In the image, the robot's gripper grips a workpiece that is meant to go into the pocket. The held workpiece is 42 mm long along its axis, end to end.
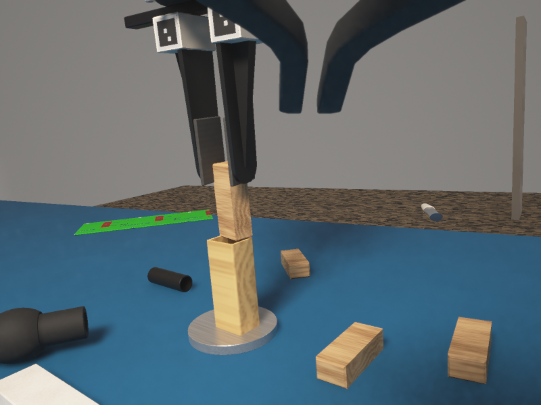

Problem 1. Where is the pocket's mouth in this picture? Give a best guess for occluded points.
[229, 238]
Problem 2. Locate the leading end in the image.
[236, 236]
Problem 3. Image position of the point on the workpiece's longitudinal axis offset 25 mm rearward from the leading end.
[231, 193]
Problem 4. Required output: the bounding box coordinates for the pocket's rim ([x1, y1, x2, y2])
[209, 234, 249, 244]
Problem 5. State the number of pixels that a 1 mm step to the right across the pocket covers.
1.8
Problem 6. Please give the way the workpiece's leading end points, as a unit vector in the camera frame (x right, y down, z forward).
[0.08, 0.97, 0.23]
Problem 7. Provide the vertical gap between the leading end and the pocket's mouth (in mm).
0.6 mm
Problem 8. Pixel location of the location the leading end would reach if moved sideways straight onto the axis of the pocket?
[229, 237]
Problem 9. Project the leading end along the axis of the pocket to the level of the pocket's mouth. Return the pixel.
[236, 237]
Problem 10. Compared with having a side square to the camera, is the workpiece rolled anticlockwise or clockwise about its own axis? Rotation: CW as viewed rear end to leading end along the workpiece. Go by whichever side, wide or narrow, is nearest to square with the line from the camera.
Anticlockwise
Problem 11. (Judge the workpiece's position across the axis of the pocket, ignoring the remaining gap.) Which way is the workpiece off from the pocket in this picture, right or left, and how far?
Right, 3.8 mm
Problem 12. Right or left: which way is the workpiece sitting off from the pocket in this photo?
right
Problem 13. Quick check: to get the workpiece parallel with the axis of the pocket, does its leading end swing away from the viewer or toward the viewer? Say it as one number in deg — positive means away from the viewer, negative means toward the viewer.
-3
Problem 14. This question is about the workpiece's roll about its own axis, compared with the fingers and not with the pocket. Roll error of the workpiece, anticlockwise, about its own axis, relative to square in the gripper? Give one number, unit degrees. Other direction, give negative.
-19
